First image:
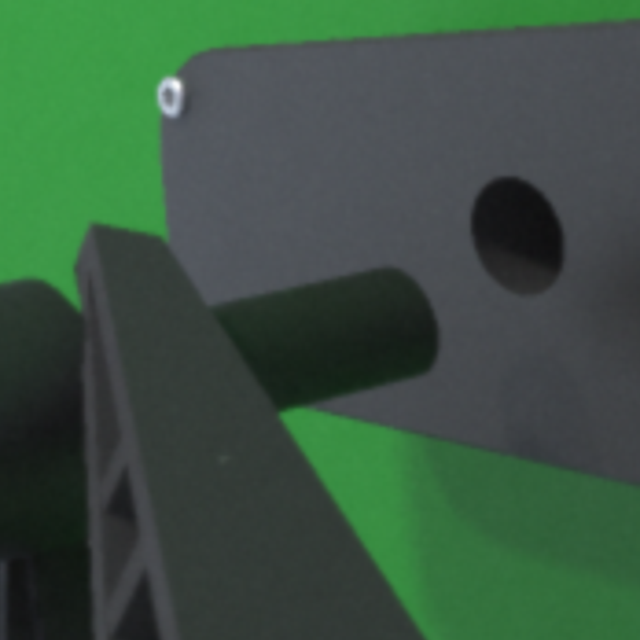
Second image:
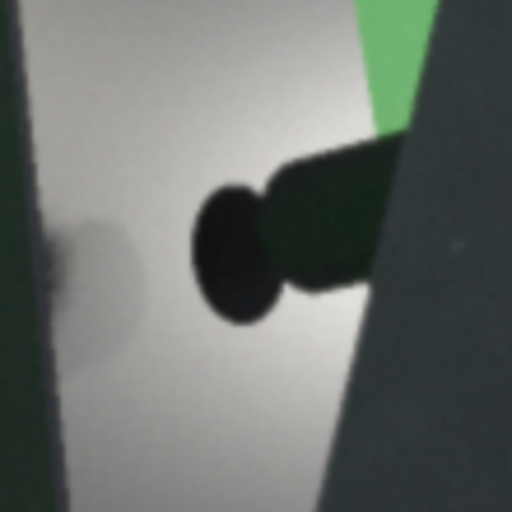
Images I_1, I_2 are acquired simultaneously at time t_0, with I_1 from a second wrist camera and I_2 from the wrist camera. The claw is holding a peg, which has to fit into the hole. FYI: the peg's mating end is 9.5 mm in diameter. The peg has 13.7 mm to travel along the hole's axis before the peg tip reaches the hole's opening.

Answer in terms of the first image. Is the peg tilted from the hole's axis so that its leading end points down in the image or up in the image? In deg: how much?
3 deg up
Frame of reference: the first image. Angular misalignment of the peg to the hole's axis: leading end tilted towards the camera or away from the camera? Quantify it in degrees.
3 deg towards
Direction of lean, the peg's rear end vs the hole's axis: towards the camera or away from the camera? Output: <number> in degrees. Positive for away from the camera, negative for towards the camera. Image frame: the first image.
3
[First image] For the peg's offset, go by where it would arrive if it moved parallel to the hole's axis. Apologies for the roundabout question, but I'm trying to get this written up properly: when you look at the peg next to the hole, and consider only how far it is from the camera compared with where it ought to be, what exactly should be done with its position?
Move it closer to the camera
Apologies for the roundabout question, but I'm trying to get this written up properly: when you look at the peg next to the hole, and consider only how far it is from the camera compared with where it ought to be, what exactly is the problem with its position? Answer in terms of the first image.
It's too far from the camera
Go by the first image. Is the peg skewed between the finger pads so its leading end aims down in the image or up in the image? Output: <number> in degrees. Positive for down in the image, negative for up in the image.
-7
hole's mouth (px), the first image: [516, 235]
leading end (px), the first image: [399, 321]
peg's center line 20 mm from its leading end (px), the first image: [210, 367]
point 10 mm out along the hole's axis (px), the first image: [433, 247]
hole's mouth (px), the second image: [240, 253]
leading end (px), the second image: [308, 225]
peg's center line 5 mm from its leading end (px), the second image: [353, 214]
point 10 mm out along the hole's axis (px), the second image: [329, 238]
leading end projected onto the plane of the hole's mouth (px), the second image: [183, 246]
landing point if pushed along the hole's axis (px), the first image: [514, 302]
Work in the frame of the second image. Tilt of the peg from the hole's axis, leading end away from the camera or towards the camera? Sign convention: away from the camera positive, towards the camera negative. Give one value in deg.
4
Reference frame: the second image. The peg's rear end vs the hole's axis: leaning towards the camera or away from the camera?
towards
